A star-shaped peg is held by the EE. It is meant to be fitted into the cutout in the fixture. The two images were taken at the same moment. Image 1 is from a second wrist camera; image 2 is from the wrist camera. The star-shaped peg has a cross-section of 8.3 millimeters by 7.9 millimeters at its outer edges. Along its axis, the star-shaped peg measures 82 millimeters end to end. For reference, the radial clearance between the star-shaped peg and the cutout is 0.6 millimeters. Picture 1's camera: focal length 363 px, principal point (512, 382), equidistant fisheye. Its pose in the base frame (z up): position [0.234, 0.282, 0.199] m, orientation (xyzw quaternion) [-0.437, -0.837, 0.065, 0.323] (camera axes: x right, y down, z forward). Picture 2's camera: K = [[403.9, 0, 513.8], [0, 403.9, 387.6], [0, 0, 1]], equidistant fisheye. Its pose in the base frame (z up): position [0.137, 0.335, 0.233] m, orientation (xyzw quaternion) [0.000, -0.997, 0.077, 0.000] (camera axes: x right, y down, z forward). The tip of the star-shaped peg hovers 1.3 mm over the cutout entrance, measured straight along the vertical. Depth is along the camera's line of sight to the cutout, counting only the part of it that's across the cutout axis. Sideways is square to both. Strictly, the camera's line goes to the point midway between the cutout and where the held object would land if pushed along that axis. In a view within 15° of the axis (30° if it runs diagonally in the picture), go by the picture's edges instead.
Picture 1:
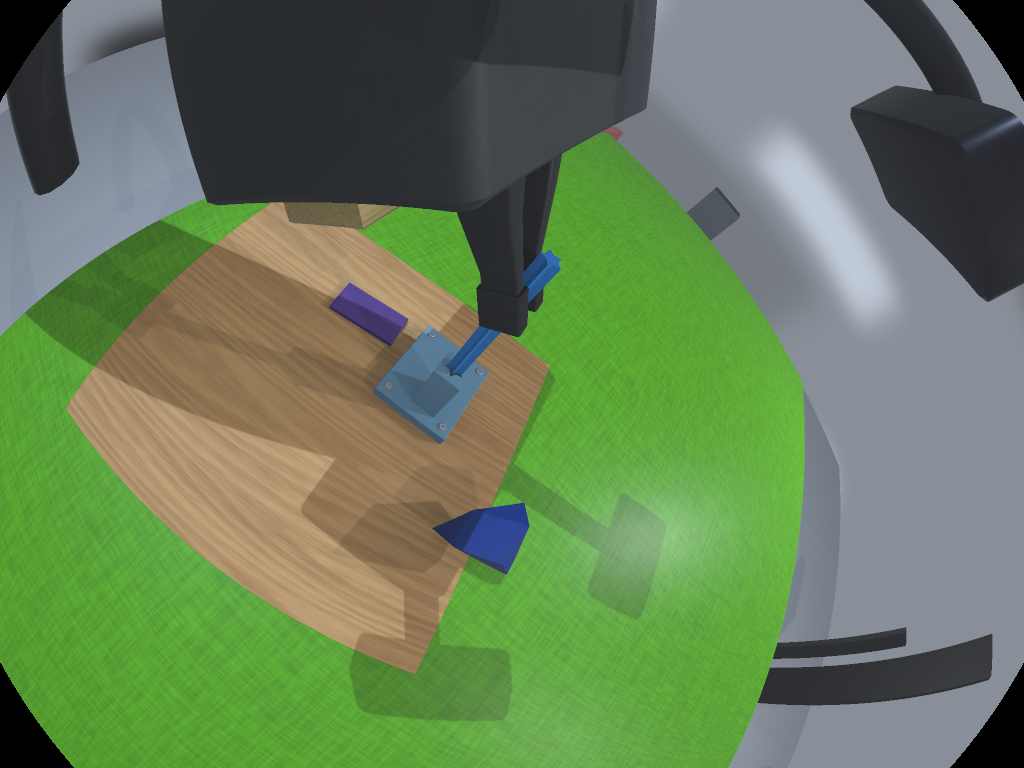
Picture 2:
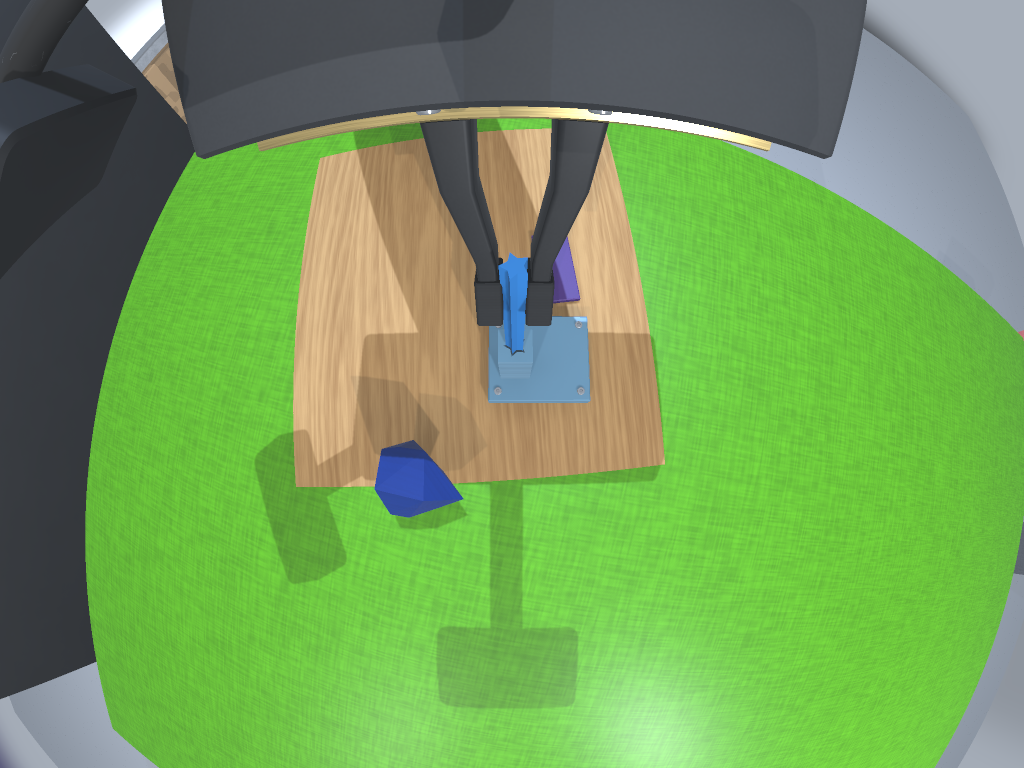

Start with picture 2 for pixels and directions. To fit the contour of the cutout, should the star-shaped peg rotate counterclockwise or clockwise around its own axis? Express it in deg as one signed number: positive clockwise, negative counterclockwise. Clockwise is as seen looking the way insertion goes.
0

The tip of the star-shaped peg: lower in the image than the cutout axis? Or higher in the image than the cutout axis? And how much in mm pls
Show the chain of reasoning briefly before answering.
Bottom at (515, 344), cutout at (515, 345)
Gap along the axis ≈ 1.3 mm
Pushed straight in, it lands at (515, 345)
Its miss has a component of 0.1 px up in the image
Scale that way ≈ 2.09 px/mm
Offset = 0.1 / 2.09 = 0.0 mm
So: 0.0 mm
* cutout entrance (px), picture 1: (455, 369)
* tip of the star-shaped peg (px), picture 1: (456, 367)
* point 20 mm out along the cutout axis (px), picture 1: (471, 349)
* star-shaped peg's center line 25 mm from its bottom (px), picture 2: (515, 328)
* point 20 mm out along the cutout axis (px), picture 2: (515, 333)
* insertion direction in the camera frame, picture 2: [0.00, 0.15, 0.99]
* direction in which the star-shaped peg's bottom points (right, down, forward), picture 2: [0.00, 0.15, 0.99]
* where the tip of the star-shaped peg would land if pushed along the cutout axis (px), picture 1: (455, 369)
